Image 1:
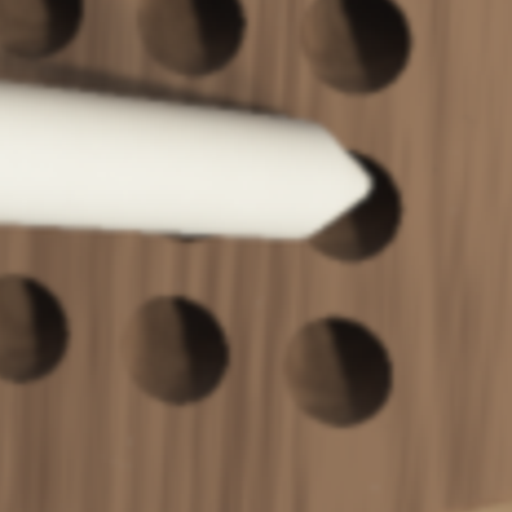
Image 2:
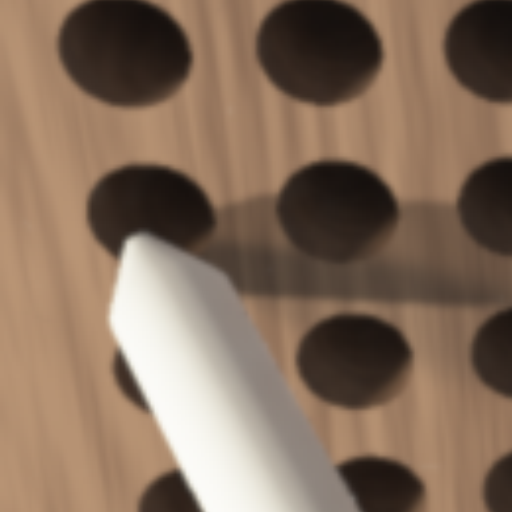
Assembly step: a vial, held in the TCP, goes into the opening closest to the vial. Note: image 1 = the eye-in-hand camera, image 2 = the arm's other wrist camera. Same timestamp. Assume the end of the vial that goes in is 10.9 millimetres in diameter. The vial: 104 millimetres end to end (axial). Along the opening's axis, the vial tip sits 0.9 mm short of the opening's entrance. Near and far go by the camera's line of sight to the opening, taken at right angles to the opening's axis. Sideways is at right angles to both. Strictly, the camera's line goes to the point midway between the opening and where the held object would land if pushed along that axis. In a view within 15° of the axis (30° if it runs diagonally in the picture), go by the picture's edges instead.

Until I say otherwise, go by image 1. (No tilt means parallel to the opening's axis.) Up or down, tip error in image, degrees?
Down 20°

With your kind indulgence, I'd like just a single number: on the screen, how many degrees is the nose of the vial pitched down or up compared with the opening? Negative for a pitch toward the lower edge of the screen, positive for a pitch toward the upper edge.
-20°

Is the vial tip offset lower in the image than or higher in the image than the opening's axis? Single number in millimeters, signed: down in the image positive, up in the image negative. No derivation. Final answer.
-2.6

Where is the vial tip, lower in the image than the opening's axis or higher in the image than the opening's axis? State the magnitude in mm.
higher, 2.6 mm

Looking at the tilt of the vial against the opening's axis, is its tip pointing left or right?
right

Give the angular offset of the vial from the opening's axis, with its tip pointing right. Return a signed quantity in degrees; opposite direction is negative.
23

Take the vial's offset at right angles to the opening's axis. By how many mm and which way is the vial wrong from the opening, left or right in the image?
1.3 mm right

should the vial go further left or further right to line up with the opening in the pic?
further left

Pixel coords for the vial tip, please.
[357, 184]

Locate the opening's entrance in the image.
[347, 206]

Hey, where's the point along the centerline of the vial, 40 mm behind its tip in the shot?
[75, 158]

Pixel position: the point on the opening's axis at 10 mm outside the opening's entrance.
[320, 244]

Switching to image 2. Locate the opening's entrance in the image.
[151, 216]

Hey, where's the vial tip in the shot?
[140, 245]

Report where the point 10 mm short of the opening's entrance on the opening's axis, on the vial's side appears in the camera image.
[128, 256]

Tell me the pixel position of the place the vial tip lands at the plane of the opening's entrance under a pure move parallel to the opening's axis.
[142, 242]

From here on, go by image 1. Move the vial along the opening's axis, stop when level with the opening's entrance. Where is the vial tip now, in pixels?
[359, 181]
